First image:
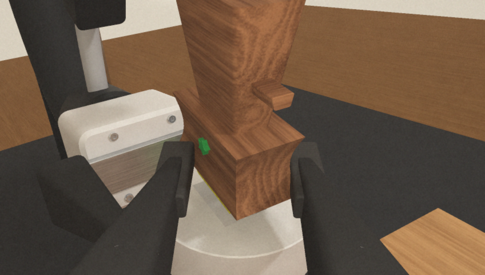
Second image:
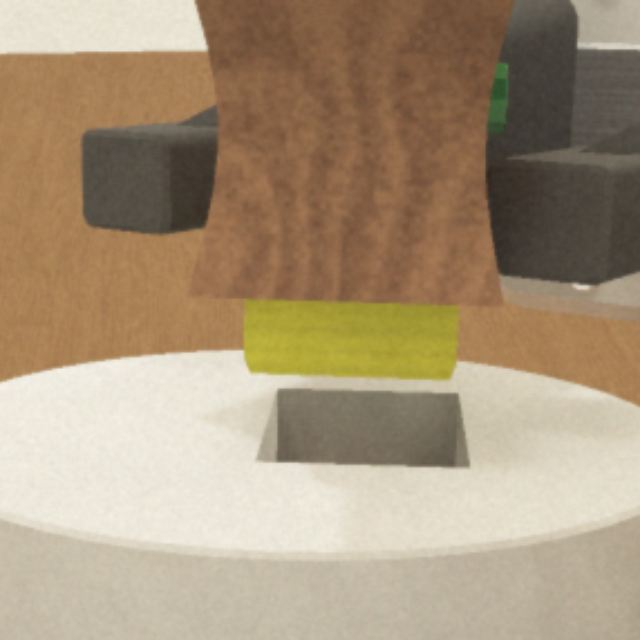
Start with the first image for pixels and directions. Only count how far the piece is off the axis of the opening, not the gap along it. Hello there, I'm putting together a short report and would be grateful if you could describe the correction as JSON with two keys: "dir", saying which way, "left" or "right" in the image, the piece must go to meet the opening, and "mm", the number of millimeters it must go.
{"dir": "left", "mm": 1.8}
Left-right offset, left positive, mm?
-1.8 mm
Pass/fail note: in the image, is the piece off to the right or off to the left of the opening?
Off to the right
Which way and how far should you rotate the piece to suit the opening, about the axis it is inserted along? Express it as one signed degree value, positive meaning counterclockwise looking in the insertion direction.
+2°
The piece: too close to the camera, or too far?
Too close
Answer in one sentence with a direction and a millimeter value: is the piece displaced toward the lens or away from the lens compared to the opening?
It is displaced 1.3 mm toward the lens.
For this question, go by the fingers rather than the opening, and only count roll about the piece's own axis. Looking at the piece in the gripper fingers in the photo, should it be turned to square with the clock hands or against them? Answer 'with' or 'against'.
with
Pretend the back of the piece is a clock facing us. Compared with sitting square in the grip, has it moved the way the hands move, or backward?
It has moved backward, 30°.
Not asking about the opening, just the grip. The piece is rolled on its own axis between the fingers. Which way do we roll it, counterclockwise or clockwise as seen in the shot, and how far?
Clockwise, 30°
